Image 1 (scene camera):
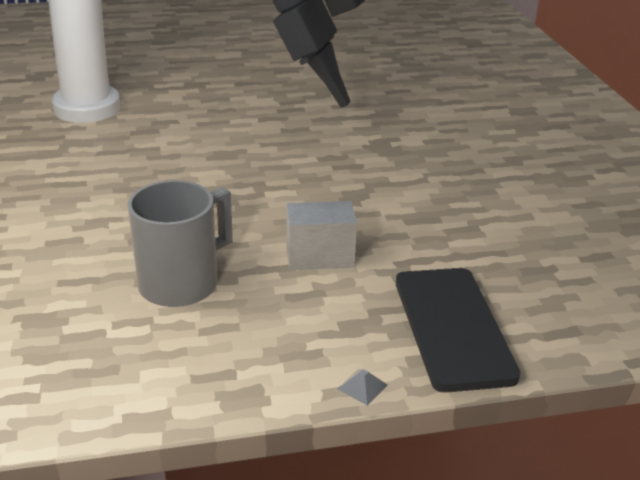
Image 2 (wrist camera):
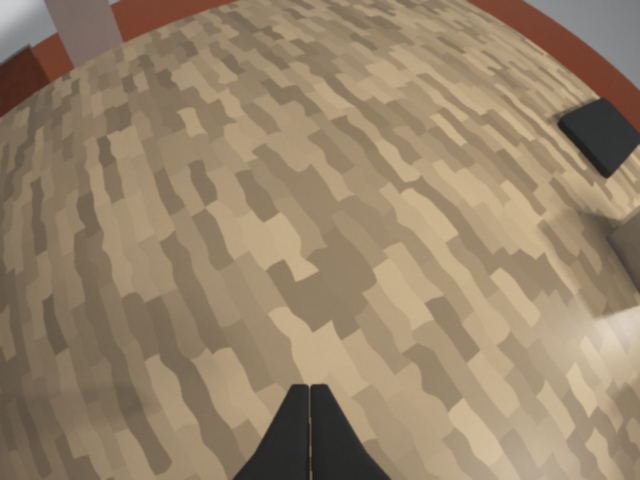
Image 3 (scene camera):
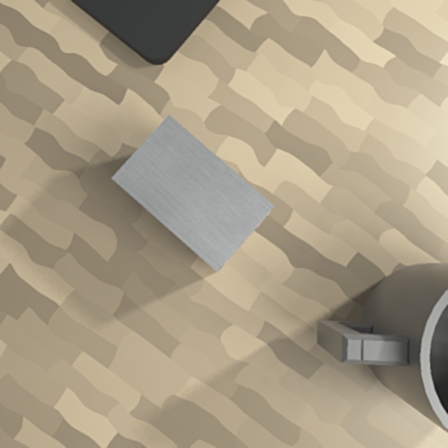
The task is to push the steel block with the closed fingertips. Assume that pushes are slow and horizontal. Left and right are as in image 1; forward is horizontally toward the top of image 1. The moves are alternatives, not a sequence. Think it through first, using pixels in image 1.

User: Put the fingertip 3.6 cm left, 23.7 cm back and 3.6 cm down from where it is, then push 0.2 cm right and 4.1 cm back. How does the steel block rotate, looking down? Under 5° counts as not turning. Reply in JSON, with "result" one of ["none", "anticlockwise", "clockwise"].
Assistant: Center of mass: (320, 235)
Path: (317, 228) to (319, 250)
Looking along the push, its line passes 0.1 cm right of the center of mass.
That leaves almost no lever to turn it.
Answer: {"result": "none"}

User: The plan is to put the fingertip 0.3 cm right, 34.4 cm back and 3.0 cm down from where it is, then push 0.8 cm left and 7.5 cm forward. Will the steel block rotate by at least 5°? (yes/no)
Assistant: Center of mass: (320, 235)
Path: (356, 284) to (346, 241)
Looking along the push, its line passes 2.9 cm right of the center of mass.
Pushing on the right turns it counterclockwise.
Answer: yes

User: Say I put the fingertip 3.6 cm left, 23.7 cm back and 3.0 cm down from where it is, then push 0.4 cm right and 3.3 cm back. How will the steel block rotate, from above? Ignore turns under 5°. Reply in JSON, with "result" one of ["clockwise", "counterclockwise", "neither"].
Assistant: Center of mass: (320, 235)
Path: (316, 223) to (320, 241)
Looking along the push, its line passes 0.1 cm left of the center of mass.
That leaves almost no lever to turn it.
Answer: {"result": "neither"}

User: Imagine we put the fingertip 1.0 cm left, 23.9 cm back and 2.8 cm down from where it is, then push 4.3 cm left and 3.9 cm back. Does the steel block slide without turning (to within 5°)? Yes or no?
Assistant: Center of mass: (320, 235)
Path: (341, 224) to (300, 244)
Looking along the push, its line passes 1.5 cm right of the center of mass.
Pushing on the right turns it counterclockwise.
Answer: No

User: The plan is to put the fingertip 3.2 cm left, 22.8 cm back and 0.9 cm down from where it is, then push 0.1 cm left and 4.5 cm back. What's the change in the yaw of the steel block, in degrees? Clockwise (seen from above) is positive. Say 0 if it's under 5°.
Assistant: Center of mass: (320, 235)
Path: (321, 203) to (320, 226)
The line of the push goes through the center of mass.
That leaves almost no lever to turn it.
Answer: 0

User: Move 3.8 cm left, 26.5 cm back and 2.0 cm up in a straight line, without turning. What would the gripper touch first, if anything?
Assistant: Path of the gripper's tip: (345, 105) to (316, 197)
Height above the table: 4.4 cm to 6.4 cm
Nothing is in the way.
Answer: Nothing
